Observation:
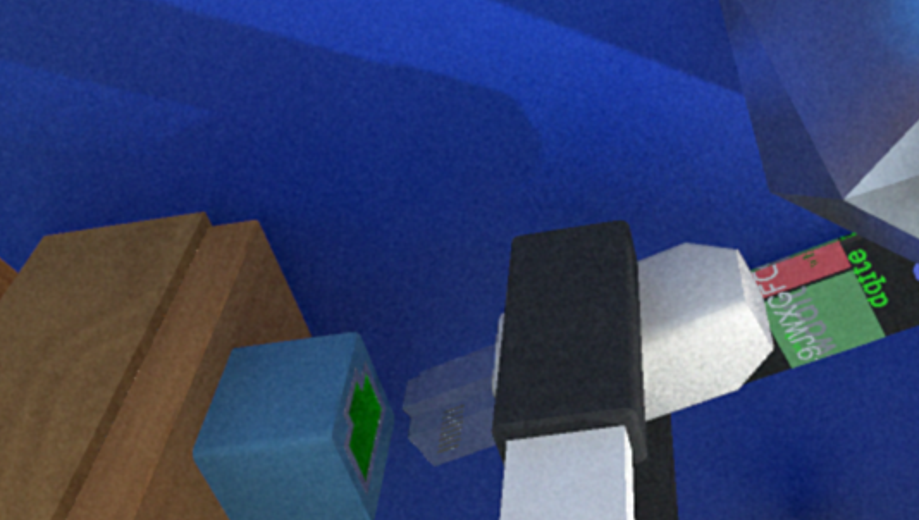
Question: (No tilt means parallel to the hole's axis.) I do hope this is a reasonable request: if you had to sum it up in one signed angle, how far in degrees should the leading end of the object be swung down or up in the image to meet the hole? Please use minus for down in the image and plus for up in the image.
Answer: +11.4°
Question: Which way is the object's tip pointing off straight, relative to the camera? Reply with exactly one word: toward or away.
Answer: away
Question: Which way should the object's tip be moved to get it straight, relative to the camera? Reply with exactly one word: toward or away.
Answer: toward
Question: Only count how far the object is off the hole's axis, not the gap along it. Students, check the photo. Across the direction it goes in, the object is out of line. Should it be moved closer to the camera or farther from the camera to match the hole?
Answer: Closer
